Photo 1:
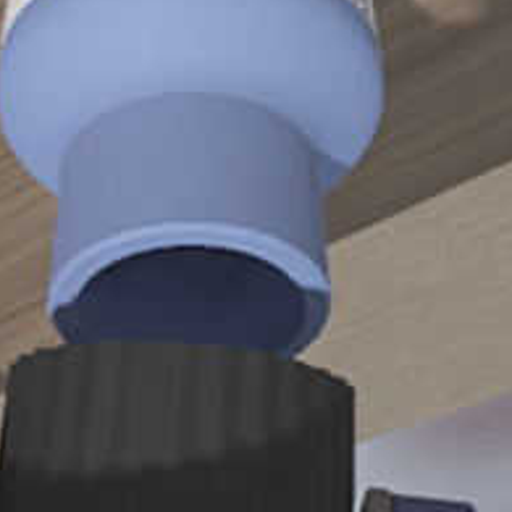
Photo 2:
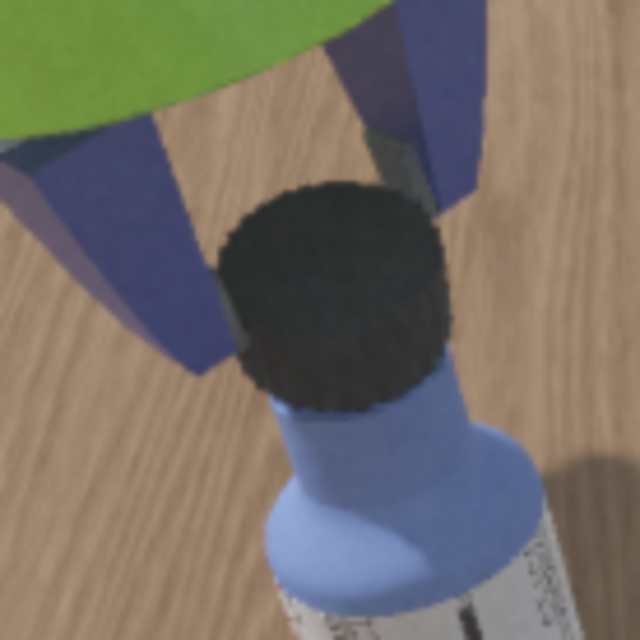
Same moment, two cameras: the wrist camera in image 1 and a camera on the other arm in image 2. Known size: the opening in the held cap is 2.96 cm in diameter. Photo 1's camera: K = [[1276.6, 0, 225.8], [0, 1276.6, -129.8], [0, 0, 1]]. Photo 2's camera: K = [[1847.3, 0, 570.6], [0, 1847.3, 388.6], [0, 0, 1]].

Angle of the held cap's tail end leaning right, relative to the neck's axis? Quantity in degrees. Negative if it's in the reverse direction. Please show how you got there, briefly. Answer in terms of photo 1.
Leading end at [182, 384]
10 mm back along its center line: [173, 498]
If it were straight, that would be at [181, 488]
The difference has a component of 8.2 px left
At about 10.96 px/mm, that's 8.2 / 10.96 = 0.7 mm
Its tail end leans asin(0.7 / 10) = 4° that way, so its leading end points right
Answer: -4
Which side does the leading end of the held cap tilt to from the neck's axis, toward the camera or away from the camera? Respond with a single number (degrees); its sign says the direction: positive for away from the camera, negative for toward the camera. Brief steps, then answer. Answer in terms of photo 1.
If it were straight, the held cap would be seen about 61° from end-on
It's seen about 78° from end-on
Its tail end leans 78 - 61 = 17° away from the camera, so its leading end points toward the camera
Answer: -17
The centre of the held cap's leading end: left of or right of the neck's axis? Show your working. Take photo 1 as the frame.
Leading end at [182, 384], neck at [190, 313]
Gap along the axis ≈ 7.2 mm
Pushed straight on, it lands at [183, 317]
Its miss has a component of 7.2 px left
Scale that way ≈ 9.93 px/mm
Offset = 7.2 / 9.93 = 0.7 mm
Answer: left
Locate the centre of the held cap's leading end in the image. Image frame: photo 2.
[343, 329]
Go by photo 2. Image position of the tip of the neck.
[357, 366]
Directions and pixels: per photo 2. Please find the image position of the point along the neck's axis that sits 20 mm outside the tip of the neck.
[322, 253]
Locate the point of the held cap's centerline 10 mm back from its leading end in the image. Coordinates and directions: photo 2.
[334, 283]
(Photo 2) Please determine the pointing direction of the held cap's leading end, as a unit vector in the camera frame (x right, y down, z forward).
[0.04, 0.66, 0.75]
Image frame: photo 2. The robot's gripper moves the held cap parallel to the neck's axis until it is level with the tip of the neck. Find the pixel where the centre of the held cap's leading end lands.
[356, 369]
